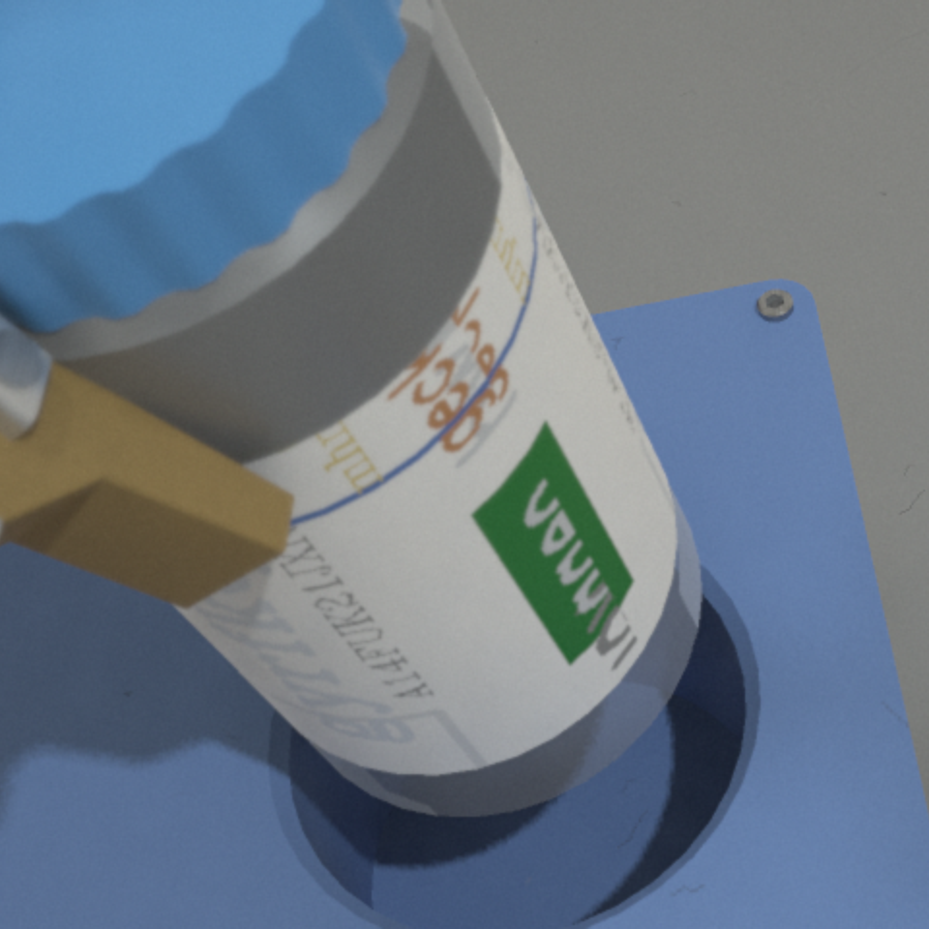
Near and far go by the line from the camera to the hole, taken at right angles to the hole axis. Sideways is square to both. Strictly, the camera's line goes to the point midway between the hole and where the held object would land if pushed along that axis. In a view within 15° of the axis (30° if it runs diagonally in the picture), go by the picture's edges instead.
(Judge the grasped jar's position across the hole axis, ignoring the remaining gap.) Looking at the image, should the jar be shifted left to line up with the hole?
Yes

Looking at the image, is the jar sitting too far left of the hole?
No

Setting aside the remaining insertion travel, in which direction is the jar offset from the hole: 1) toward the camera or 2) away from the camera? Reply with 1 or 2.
2

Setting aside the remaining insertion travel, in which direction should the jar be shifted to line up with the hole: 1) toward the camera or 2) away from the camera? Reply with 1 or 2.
1

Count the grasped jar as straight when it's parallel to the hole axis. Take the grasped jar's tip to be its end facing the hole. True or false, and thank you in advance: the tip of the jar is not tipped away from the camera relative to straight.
False

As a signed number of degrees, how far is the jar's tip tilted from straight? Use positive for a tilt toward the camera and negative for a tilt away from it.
-4.4°

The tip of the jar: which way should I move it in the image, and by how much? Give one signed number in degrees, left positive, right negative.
6.5°

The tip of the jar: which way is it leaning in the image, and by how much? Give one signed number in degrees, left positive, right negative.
-6.5°

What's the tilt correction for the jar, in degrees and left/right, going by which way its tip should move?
6.5° left
